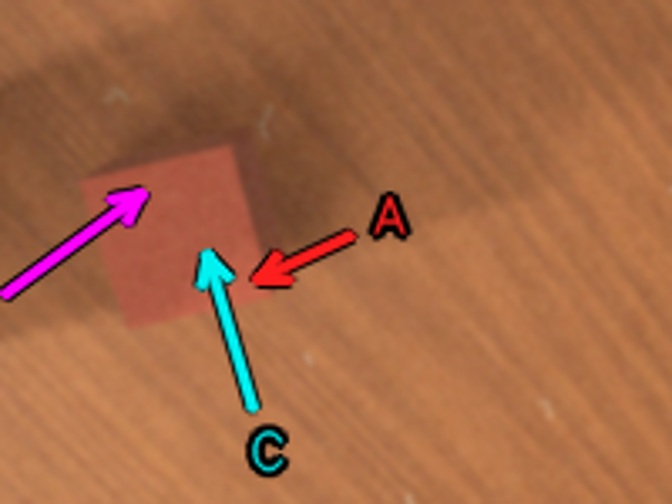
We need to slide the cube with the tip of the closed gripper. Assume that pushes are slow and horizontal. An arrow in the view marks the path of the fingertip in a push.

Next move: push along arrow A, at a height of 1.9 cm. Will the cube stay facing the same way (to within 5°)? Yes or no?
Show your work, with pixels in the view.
The push goes from (350, 236) to (258, 279).
In the view, it goes mostly left.
The center of mass is at (190, 225).
The push's line passes below the center of mass.
Pushing left, below the center of mass, turns it clockwise.
Answer: No
